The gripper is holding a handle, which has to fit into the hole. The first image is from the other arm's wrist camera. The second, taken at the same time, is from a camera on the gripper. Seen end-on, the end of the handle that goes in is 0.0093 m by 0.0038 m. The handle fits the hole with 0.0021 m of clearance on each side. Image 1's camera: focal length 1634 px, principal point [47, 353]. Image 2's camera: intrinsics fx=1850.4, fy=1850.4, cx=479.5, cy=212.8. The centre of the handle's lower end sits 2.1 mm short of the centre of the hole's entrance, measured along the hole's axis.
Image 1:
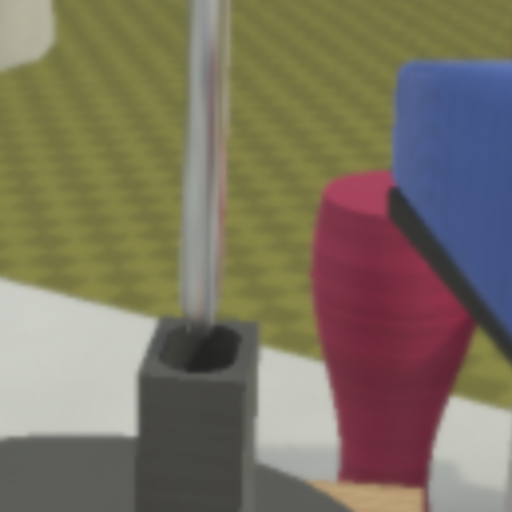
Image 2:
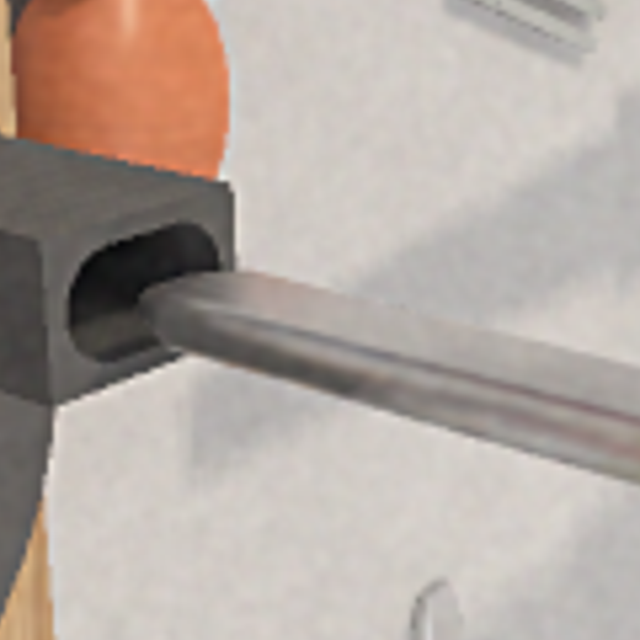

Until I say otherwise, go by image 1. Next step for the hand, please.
It's lined up and straight, so slide it straight in.
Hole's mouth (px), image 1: [200, 347]
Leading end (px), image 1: [201, 328]
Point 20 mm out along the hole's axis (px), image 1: [204, 163]
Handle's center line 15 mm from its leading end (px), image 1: [204, 191]
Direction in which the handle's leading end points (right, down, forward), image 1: [0.02, 0.92, 0.39]
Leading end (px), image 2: [169, 297]
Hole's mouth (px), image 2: [146, 291]
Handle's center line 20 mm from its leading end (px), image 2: [410, 362]
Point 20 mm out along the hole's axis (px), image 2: [381, 354]
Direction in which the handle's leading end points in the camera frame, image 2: [-0.80, -0.16, 0.58]
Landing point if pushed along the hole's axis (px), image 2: [146, 291]
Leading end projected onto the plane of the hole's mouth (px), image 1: [200, 347]
